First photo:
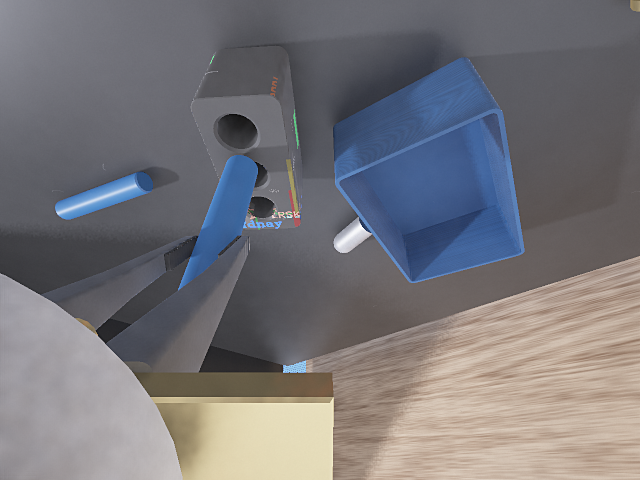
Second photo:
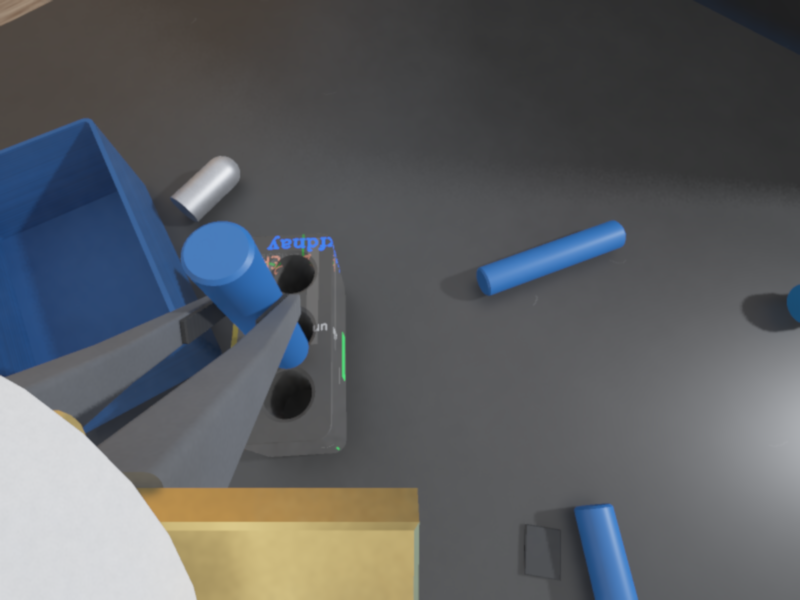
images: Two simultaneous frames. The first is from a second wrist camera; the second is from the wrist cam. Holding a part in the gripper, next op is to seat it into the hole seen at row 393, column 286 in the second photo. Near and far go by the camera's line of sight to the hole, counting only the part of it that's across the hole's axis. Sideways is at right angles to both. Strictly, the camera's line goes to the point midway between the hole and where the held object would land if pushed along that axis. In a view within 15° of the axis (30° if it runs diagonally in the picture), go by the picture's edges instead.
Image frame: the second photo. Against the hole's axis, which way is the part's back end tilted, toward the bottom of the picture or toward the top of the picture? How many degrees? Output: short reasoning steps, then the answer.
Leading end at (288, 349)
50 mm back along its center line: (261, 312)
If it were straight, that would be at (256, 306)
The difference has a component of 5.9 px toward the bottom of the picture
At about 2.64 px/mm, that's 5.9 / 2.64 = 2.2 mm
Its back end leans asin(2.2 / 50) = 3° that way, so its leading end points toward the top of the picture
Final answer: down, 3°

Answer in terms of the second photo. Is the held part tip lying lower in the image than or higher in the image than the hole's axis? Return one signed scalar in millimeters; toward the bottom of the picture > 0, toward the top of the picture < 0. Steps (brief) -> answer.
Leading end at (288, 349), hole at (286, 393)
Gap along the axis ≈ 5.0 mm
Pushed straight in, it lands at (290, 352)
Its miss has a component of 41.1 px toward the top of the picture
Scale that way ≈ 2.15 px/mm
Offset = 41.1 / 2.15 = 19.1 mm
Final answer: -19.1

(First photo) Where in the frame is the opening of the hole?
(237, 134)

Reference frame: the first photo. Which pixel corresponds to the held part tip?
(242, 167)

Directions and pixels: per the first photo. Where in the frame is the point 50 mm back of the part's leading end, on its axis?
(222, 230)

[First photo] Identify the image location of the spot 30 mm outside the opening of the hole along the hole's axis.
(227, 169)

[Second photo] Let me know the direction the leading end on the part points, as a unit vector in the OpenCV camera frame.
[-0.04, 0.36, 0.93]

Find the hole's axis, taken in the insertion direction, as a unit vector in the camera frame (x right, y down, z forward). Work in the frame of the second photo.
[0.00, 0.40, 0.91]

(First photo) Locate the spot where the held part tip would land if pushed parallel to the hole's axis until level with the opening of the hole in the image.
(243, 161)

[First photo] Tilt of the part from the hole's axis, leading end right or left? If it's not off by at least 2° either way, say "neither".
right

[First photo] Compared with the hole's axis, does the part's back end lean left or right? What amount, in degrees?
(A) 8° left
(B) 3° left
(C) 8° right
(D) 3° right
B
